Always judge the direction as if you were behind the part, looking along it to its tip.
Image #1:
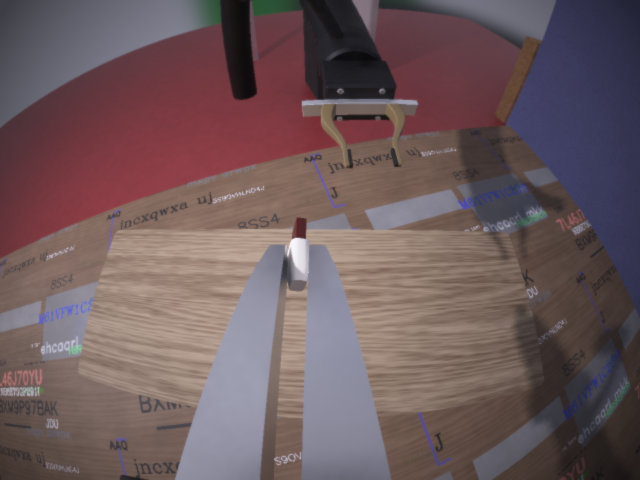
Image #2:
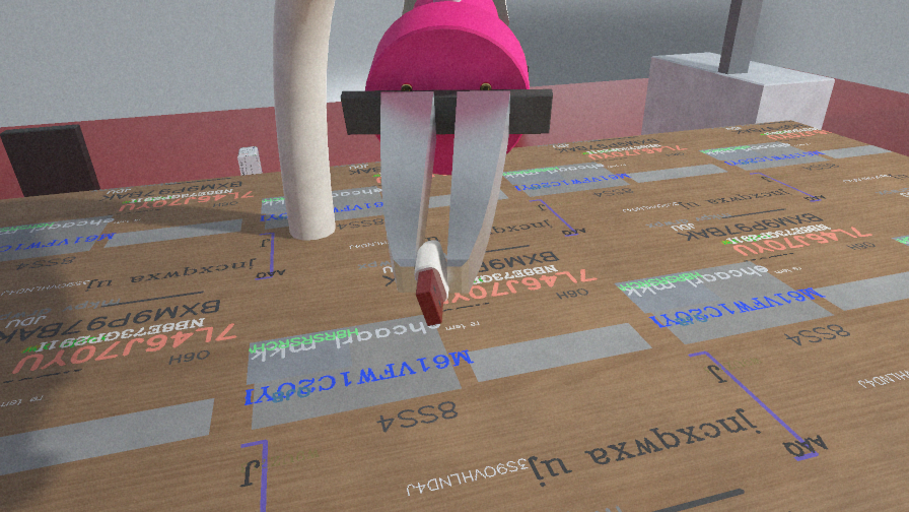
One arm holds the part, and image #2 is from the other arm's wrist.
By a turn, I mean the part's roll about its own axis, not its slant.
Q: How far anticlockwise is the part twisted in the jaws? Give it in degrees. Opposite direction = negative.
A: -15
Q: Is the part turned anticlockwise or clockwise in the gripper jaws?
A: Clockwise
